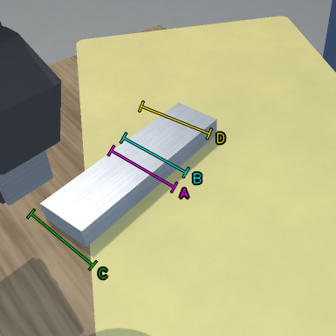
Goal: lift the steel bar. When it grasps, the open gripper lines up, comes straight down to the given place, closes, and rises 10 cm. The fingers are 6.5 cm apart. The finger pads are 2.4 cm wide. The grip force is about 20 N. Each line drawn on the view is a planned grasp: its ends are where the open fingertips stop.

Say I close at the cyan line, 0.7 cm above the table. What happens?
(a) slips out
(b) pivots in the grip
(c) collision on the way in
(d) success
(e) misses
d
